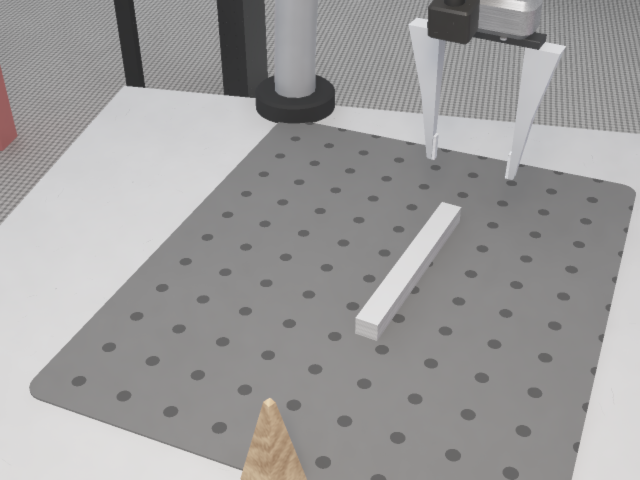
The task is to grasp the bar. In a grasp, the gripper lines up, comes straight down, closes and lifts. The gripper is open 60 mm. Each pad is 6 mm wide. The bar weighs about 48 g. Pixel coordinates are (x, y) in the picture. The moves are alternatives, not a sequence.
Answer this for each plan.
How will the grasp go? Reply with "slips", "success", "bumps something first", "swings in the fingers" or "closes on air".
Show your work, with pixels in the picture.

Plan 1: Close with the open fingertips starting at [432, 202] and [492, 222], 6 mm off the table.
Way in: clear.
Between the pads: nothing. They close 5 mm to the side of it.
Answer: closes on air

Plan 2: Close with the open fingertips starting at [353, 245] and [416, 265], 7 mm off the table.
Way in: a finger hits the bar at [421, 256].
Answer: bumps something first

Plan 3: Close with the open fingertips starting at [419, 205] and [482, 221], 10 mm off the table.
Way in: clear.
The fingers overlap it by 6 mm from their tips.
Width at the pads: 18 mm
Once gripped, the pads press on it head-on.
Weight: about 48 g
Center of mass: [412, 265], 84 mm horizontally from the middle of where it's gripped
The pads can hold that.
Answer: success
